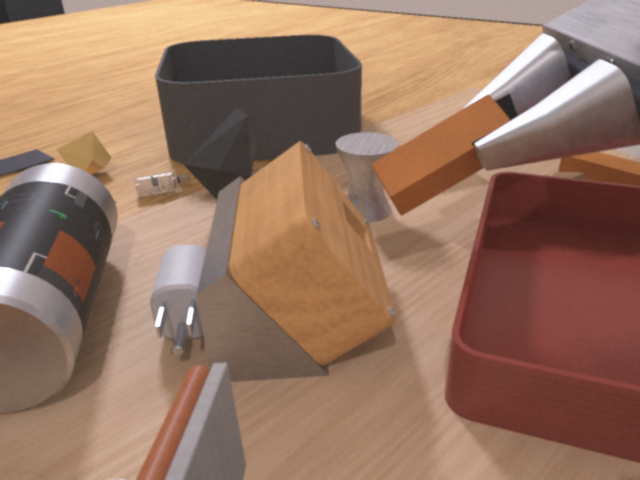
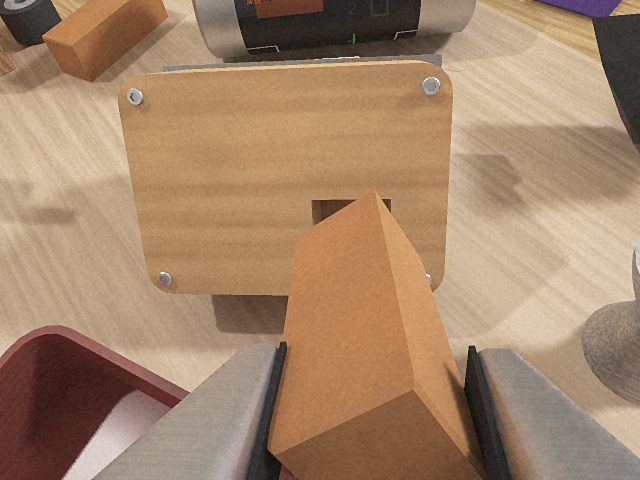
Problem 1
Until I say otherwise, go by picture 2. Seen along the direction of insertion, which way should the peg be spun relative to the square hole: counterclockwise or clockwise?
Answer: It should be spun clockwise.

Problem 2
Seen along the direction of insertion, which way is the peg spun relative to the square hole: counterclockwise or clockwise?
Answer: It's spun counterclockwise.

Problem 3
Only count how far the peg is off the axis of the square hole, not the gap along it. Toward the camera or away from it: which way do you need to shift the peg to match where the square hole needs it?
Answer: Away

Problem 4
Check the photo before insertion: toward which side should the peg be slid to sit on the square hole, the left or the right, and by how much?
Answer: The left, 2.3 mm

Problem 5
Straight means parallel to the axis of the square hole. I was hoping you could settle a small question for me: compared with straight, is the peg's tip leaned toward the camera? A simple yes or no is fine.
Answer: Yes

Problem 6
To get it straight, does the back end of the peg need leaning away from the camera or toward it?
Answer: Toward the camera

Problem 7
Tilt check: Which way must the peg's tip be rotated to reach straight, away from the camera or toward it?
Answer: The tip must be rotated 5° away from the camera.

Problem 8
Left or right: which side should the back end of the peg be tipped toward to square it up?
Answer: Left

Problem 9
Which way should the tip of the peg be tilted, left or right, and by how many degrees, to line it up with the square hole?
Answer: Right, 5 degrees

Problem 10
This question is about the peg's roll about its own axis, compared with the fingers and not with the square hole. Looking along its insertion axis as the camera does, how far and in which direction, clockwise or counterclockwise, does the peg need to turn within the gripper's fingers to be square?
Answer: It needs to turn 31° clockwise in the fingers.

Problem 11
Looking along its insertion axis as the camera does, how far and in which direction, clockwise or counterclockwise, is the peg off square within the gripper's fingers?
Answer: It's 31° counterclockwise off square in the fingers.

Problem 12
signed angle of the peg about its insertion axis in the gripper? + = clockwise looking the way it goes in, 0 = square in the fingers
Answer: -31°
